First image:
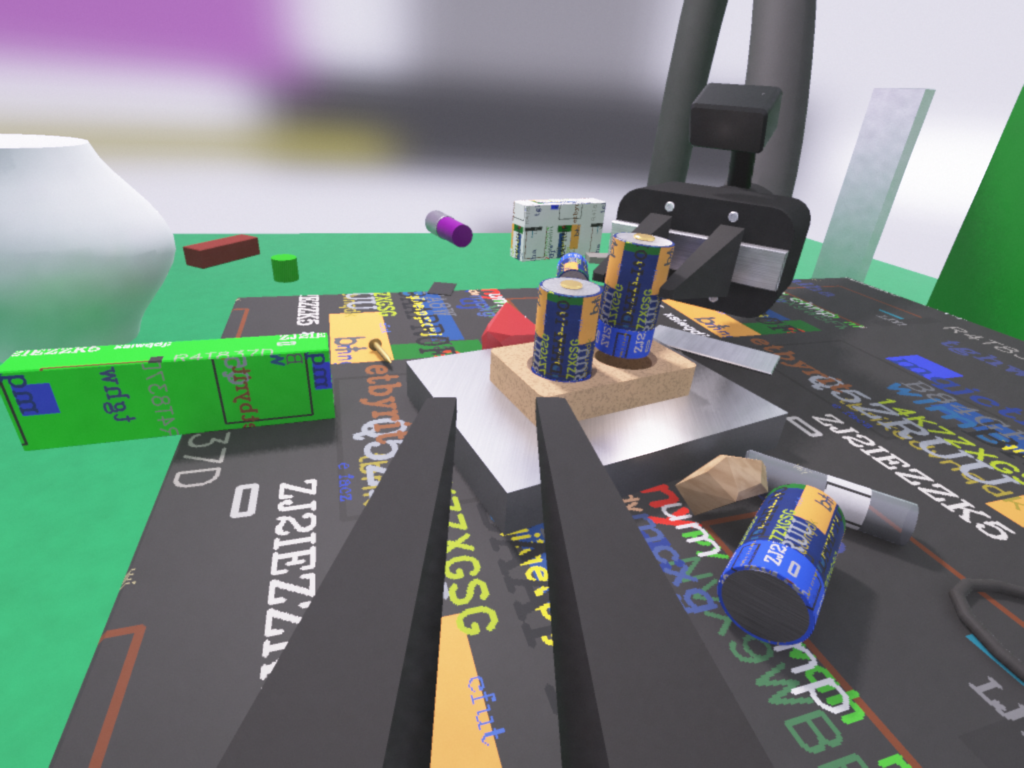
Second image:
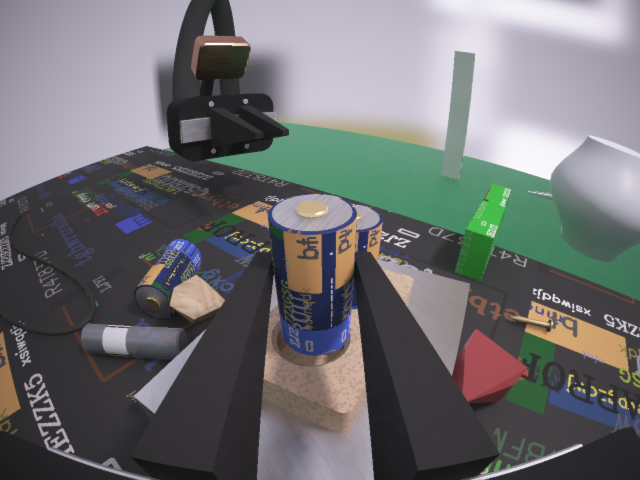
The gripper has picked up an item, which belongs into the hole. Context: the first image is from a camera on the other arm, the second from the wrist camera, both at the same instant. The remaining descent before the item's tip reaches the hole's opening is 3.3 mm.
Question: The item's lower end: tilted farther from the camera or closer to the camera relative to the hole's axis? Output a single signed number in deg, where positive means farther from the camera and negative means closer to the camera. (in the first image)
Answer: -1.3

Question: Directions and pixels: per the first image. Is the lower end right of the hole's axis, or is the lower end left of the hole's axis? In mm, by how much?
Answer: Left, 1.8 mm

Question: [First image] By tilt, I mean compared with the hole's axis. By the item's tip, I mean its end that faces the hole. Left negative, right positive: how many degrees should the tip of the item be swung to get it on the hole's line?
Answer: 2.0°

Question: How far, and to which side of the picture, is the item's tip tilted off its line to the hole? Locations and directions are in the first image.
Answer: 2.0° to the left

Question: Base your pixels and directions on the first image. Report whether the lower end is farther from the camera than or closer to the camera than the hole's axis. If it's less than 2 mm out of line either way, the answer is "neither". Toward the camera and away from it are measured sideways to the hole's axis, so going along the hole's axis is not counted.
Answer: neither
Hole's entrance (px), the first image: [623, 355]
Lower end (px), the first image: [621, 347]
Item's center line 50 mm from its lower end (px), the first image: [644, 239]
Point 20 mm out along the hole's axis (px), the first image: [630, 314]
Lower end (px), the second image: [315, 329]
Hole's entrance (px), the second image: [310, 335]
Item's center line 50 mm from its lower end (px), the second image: [312, 210]
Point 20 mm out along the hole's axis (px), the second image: [310, 296]
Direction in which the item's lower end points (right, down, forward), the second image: [0.01, 0.84, 0.54]
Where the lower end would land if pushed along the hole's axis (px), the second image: [315, 335]
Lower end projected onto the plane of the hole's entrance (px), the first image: [619, 354]
